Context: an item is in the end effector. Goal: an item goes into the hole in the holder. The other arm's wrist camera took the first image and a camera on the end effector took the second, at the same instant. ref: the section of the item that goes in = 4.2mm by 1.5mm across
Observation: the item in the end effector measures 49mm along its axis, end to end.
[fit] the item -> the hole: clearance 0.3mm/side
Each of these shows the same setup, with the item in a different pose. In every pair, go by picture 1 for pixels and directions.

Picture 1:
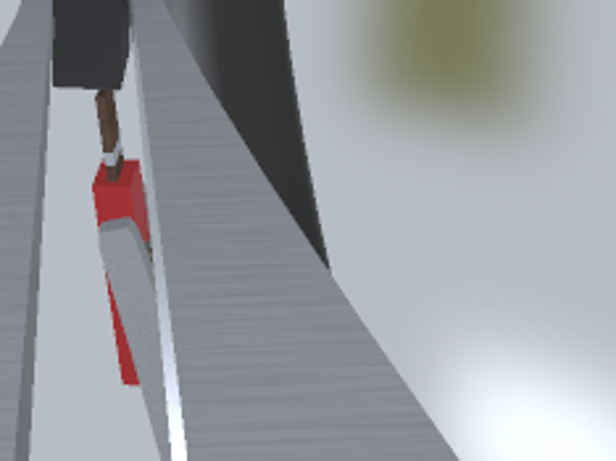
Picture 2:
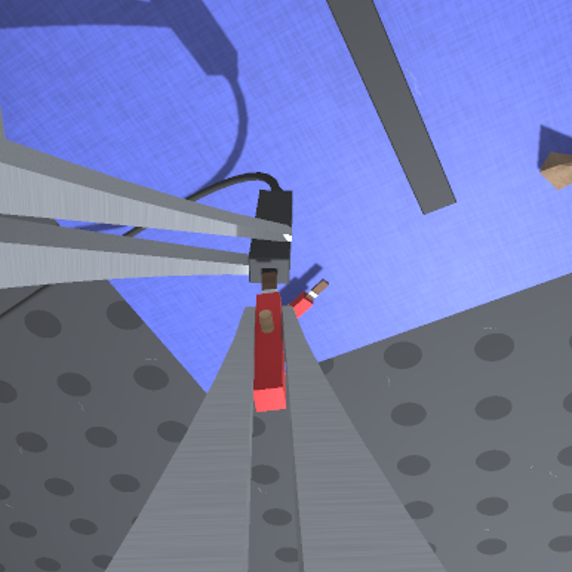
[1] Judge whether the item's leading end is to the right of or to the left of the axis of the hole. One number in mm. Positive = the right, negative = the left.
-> +1.5

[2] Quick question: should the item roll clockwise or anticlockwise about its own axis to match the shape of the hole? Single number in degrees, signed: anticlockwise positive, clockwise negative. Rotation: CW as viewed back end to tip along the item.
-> -8

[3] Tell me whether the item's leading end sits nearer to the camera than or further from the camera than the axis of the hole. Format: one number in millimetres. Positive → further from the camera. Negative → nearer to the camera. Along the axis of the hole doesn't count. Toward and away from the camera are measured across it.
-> +0.1

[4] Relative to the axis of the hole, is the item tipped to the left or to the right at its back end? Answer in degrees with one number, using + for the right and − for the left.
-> +7

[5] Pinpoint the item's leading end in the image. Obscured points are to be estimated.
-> (103, 88)

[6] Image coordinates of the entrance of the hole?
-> (93, 68)

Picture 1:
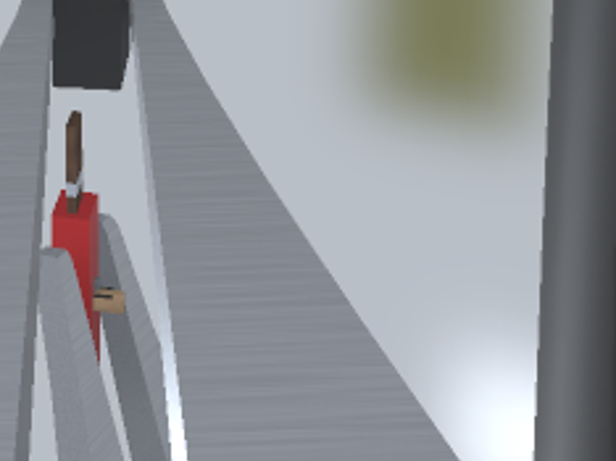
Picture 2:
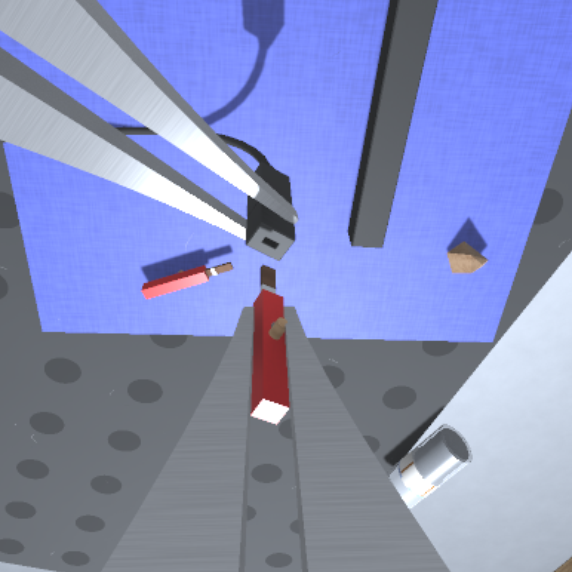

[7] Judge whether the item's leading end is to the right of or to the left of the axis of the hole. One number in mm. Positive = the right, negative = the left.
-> -2.9

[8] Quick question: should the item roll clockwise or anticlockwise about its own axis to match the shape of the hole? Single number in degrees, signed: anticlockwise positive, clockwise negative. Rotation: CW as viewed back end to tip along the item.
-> -4

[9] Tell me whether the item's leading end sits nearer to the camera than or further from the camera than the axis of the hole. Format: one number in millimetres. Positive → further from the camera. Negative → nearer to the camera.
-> +1.3

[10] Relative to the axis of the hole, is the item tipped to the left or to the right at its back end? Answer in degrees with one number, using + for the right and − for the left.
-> 0

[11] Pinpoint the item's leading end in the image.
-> (73, 118)

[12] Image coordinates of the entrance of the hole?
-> (93, 68)

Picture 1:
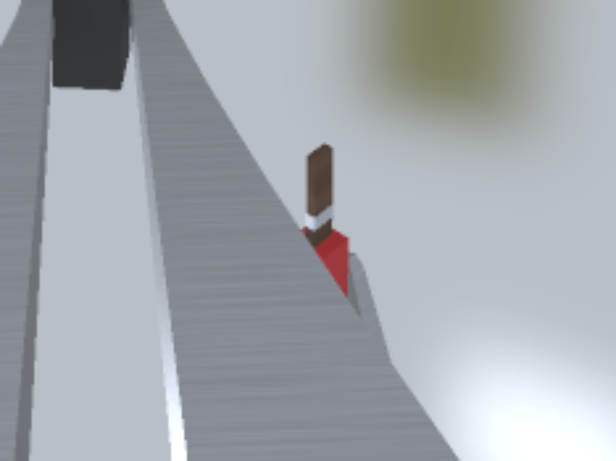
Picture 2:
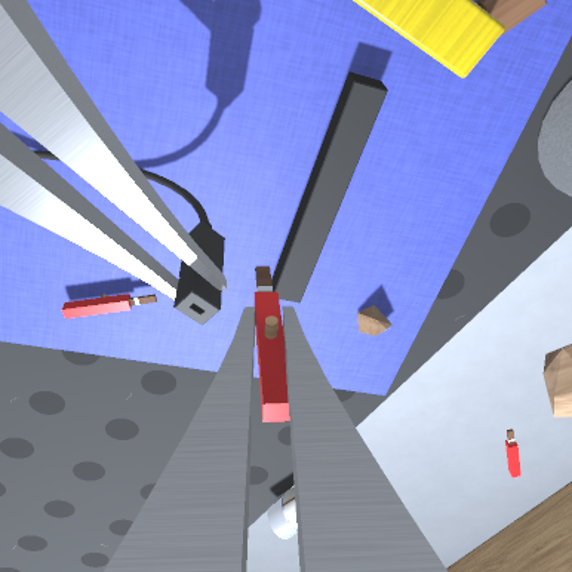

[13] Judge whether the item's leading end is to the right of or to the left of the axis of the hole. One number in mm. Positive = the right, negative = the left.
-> +32.1

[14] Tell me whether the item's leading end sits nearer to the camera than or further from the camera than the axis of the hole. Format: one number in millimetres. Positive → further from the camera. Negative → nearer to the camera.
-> -1.7

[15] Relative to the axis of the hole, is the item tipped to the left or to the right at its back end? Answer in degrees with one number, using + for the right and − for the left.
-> +1

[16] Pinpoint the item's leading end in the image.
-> (320, 151)

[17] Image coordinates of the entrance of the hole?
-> (93, 68)

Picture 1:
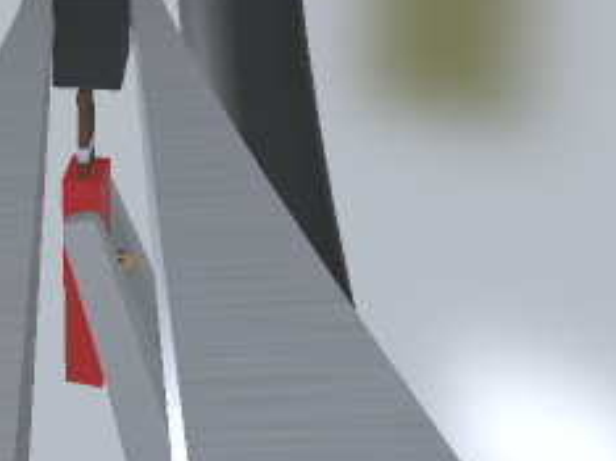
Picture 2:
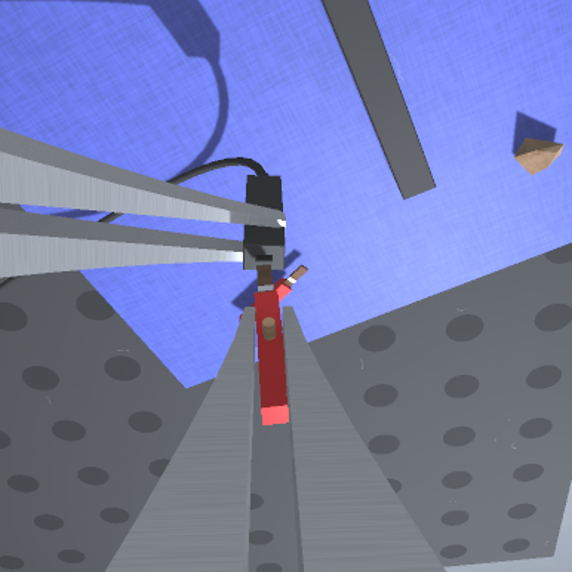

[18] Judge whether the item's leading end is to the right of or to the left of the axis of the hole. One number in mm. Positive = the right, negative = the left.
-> -1.1

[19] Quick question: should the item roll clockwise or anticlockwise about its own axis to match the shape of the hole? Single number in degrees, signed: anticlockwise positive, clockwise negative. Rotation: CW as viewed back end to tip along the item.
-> -5

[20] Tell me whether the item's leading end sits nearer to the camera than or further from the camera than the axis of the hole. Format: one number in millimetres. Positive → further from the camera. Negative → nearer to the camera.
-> +0.2

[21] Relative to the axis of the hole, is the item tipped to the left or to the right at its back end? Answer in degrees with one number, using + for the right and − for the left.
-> 0

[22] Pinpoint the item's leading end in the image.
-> (85, 84)

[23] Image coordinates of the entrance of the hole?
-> (93, 68)

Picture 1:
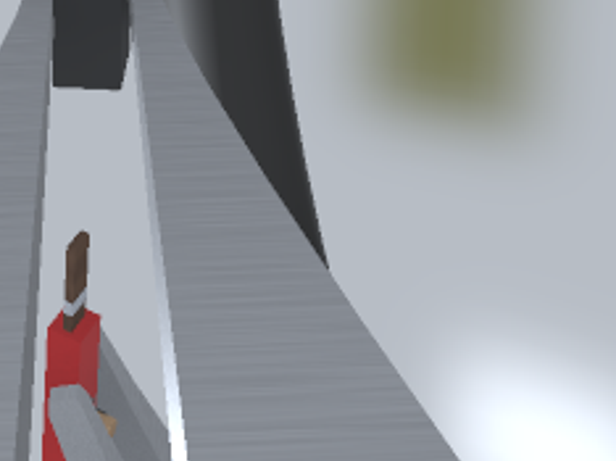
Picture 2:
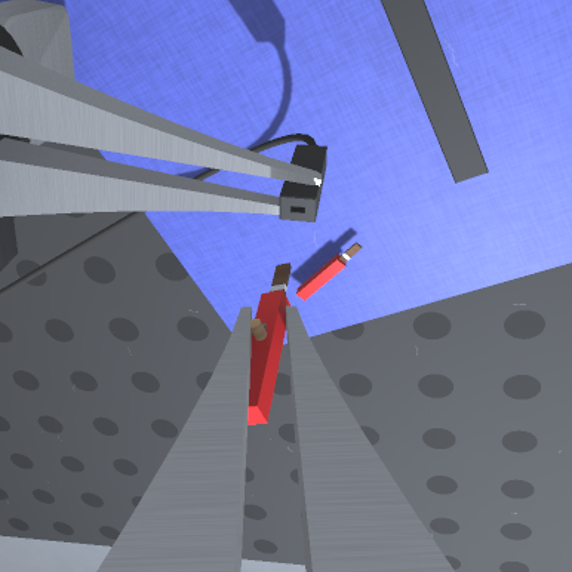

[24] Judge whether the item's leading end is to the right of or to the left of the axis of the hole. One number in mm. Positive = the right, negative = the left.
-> -2.5

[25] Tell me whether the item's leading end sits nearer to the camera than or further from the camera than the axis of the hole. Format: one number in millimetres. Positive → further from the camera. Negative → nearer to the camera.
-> +0.2

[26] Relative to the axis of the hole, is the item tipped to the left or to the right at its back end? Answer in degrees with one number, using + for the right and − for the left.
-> -3

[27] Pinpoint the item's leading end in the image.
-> (78, 239)

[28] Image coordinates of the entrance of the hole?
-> (93, 68)
